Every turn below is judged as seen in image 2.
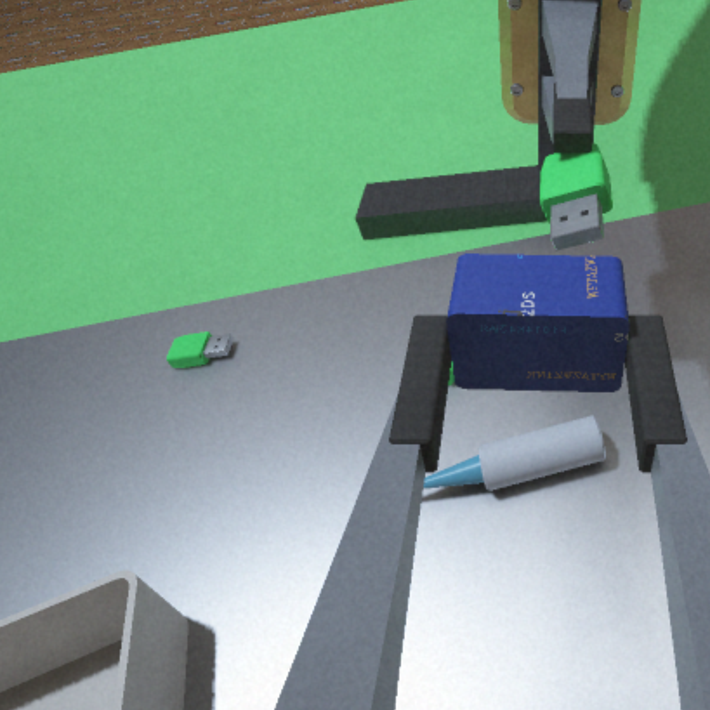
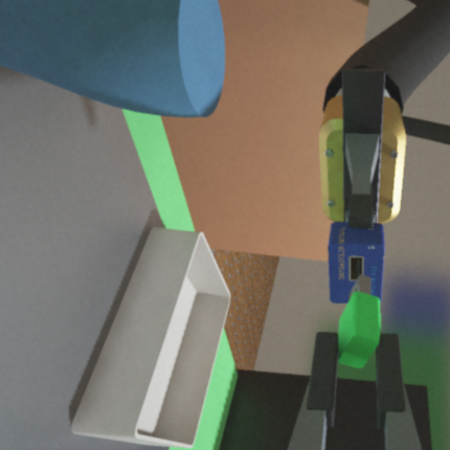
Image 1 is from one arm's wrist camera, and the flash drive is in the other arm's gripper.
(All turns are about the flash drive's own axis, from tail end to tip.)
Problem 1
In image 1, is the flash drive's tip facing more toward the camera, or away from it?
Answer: Toward
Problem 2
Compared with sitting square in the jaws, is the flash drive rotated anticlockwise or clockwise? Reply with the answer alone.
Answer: Clockwise
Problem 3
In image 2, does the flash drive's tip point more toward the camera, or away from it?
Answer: Away
